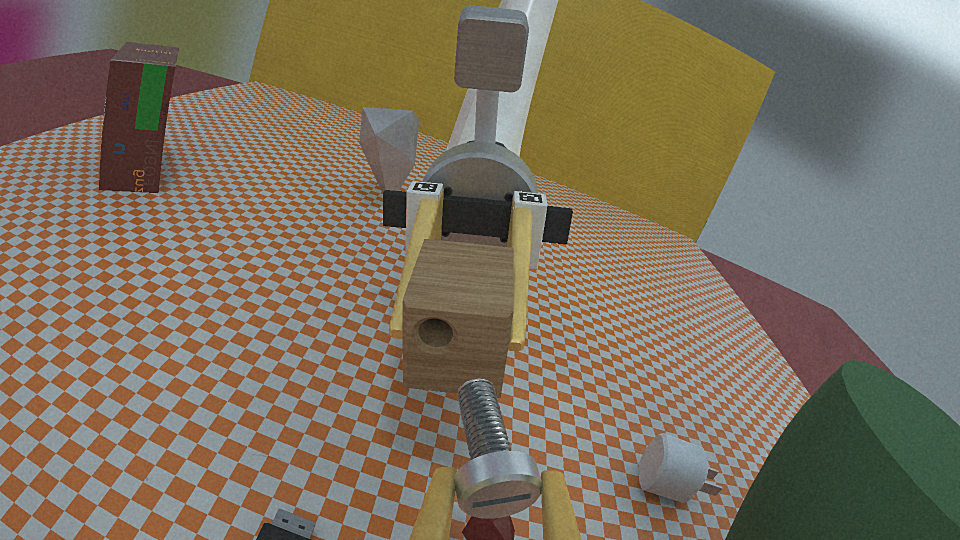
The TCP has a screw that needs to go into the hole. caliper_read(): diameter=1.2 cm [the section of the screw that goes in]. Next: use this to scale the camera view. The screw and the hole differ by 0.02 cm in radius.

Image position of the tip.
[475, 390]
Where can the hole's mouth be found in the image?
[434, 336]
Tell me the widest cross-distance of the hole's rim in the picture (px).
35 px
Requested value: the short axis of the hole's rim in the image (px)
28 px
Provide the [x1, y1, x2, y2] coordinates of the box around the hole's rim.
[417, 321, 452, 350]
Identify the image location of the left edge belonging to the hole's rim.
[417, 333]
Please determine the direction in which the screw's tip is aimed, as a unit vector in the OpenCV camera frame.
[-0.18, -0.57, 0.80]
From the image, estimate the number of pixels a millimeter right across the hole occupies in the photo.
2.9
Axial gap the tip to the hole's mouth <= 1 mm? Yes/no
no
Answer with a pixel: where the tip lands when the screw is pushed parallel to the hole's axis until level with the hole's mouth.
[480, 343]
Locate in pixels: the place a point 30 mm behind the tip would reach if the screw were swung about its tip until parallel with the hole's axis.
[468, 465]
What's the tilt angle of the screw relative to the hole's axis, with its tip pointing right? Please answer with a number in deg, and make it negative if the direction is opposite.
-14.5
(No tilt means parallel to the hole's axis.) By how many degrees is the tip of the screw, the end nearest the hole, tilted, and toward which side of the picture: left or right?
14.5° to the left
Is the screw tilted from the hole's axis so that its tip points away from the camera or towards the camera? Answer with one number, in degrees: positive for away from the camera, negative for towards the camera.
-4.5
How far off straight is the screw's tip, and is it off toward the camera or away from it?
4.5°, toward the camera
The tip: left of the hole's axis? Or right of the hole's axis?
right
